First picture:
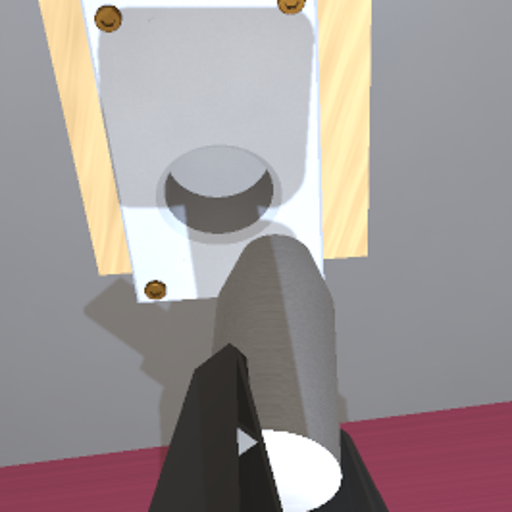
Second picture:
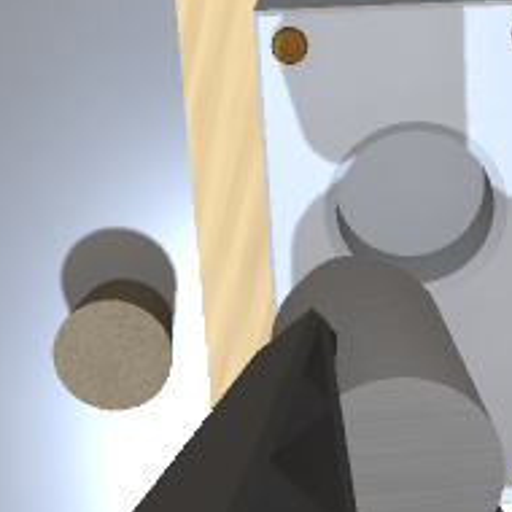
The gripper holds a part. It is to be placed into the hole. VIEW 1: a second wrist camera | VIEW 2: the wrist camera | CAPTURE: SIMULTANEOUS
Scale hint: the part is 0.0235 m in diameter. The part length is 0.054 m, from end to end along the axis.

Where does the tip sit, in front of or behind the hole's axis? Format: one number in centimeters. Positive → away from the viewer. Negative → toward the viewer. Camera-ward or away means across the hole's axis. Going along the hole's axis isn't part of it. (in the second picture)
0.4
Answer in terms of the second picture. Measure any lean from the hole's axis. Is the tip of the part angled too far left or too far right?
Too far left
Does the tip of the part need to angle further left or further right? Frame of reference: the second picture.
Further right
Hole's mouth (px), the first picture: (218, 197)
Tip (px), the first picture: (276, 261)
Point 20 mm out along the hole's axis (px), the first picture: (220, 250)
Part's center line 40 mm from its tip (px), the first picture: (272, 409)
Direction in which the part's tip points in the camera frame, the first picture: [0.11, -0.63, 0.77]
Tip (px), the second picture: (347, 306)
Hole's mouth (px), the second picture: (416, 212)
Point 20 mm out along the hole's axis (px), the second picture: (424, 248)
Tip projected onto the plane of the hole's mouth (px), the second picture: (344, 243)
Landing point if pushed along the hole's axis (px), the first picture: (267, 177)
